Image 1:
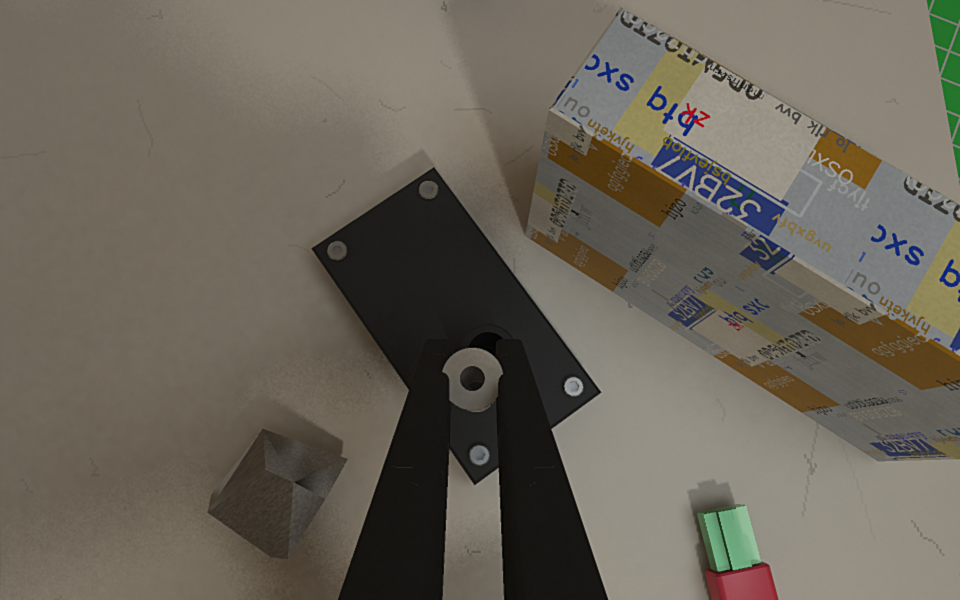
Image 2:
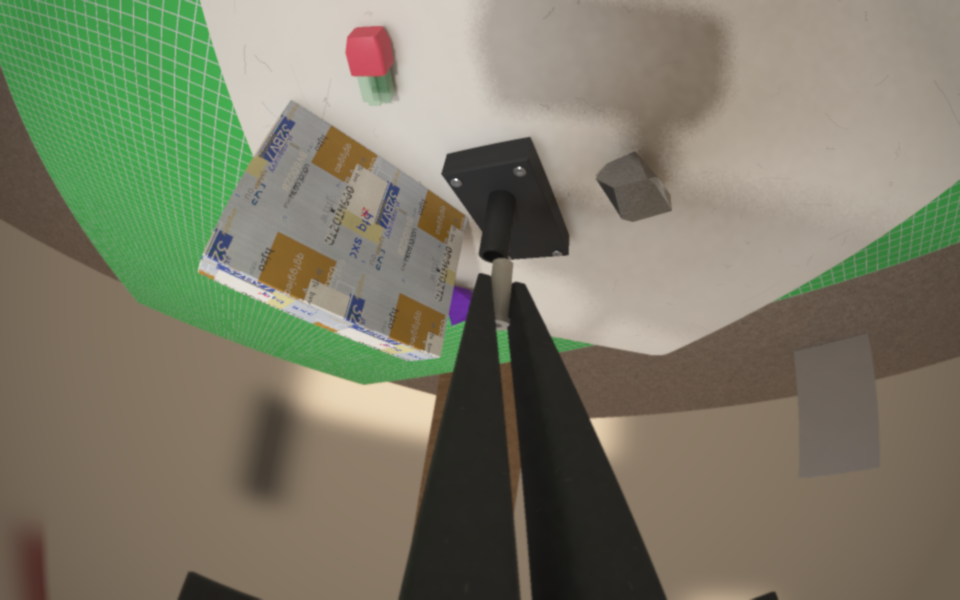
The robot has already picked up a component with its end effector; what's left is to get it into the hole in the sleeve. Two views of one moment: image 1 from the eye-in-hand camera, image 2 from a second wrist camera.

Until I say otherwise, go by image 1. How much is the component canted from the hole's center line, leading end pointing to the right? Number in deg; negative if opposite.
1
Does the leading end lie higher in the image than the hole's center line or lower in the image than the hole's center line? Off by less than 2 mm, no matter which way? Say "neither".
Lower
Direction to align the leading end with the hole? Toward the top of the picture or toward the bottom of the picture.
Up
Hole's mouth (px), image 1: (488, 351)
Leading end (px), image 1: (476, 392)
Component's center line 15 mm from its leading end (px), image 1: (474, 385)
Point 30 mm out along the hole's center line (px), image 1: (489, 328)
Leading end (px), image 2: (503, 263)
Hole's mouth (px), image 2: (493, 256)
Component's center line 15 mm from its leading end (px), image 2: (499, 298)
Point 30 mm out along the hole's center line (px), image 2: (483, 321)
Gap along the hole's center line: 8.0 mm
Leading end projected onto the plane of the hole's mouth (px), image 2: (505, 246)
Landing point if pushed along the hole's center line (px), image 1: (476, 396)
